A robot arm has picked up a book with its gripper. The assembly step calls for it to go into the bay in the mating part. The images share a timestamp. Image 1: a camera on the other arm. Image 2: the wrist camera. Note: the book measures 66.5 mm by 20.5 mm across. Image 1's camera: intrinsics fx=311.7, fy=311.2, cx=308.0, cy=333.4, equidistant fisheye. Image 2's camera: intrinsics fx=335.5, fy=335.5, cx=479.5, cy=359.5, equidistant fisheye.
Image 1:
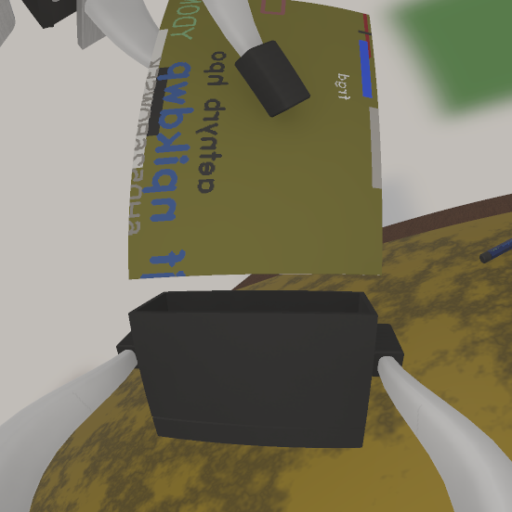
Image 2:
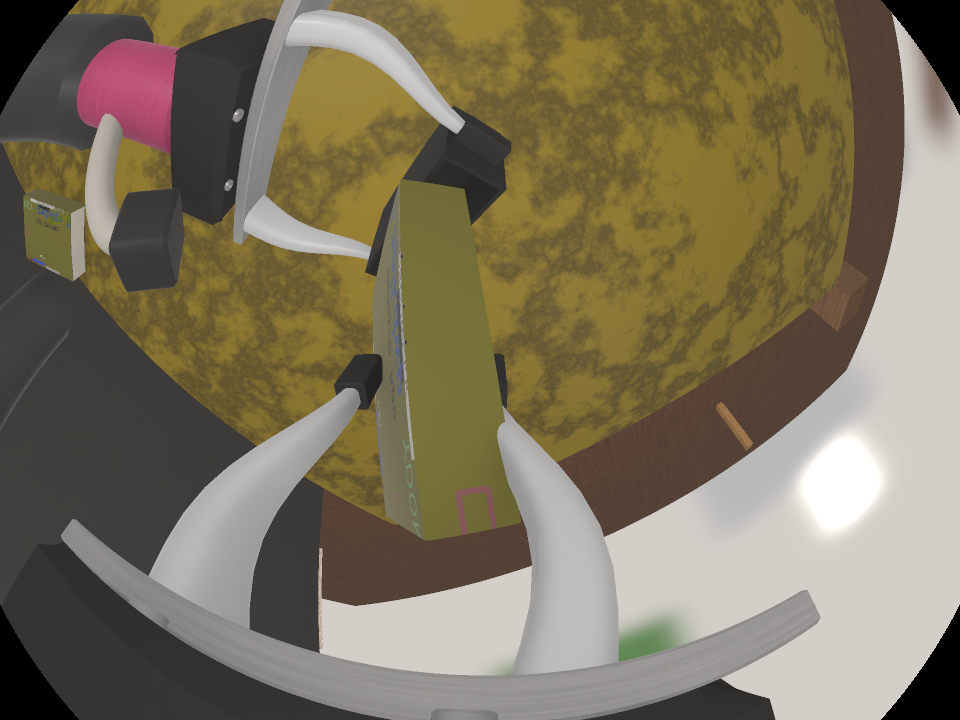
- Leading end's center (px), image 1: (256, 273)
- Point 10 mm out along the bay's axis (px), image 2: (421, 252)

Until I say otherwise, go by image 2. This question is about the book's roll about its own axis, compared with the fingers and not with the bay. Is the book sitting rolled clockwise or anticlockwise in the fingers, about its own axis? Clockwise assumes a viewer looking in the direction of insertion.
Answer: Clockwise
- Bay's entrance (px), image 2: (424, 234)

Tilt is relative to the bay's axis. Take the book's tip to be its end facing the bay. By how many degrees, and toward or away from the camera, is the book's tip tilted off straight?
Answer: 3.2 degrees, toward the camera.

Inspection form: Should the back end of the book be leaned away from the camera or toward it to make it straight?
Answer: The back end should be leaned 3.2° toward the camera.
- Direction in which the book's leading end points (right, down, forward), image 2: [-0.14, -0.93, 0.34]

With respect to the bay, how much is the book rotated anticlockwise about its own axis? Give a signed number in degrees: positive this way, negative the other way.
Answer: 13.8
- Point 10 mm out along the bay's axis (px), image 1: (250, 267)
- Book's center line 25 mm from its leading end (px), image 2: (412, 306)

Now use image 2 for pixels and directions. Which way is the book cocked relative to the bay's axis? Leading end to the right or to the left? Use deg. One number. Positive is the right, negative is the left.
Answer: -9.9

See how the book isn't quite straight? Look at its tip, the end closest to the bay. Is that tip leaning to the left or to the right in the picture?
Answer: Left
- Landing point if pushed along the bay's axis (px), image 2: (412, 234)
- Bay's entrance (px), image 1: (251, 300)
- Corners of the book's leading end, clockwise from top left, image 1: (128, 279), (150, 277), (354, 274), (381, 275)

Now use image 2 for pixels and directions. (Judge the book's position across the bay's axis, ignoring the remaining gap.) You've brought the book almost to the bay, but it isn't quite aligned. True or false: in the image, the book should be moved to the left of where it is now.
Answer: False

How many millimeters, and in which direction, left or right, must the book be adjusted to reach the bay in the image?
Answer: 4.7 mm, right
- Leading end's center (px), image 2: (409, 250)

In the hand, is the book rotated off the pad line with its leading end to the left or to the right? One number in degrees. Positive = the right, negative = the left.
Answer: -8.5
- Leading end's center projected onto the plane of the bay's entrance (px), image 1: (257, 303)

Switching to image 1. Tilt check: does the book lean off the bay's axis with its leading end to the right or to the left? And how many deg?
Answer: Left, 1.6°

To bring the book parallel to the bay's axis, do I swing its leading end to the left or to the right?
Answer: Right

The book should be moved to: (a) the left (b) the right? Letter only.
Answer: a

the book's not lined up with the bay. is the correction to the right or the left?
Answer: to the left
